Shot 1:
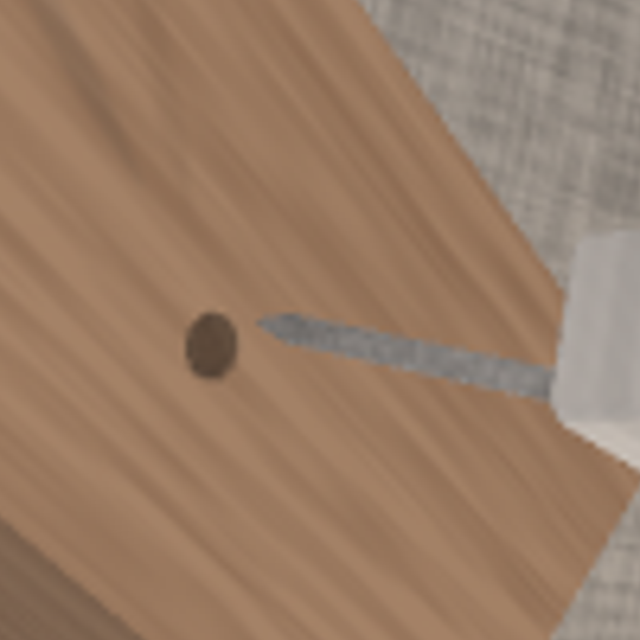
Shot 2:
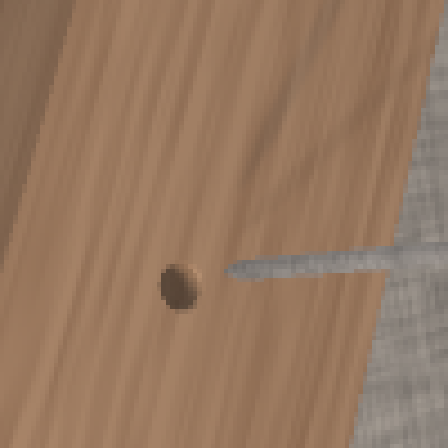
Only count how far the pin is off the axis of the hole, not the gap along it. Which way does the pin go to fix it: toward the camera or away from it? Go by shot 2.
Toward the camera, 2.1 mm.
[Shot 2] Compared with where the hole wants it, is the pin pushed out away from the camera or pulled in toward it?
Pushed out
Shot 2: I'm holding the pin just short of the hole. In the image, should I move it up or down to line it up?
down
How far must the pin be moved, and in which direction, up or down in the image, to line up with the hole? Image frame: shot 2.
0.9 mm down
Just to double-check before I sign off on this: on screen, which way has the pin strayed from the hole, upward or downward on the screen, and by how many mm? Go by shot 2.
Upward, 0.9 mm
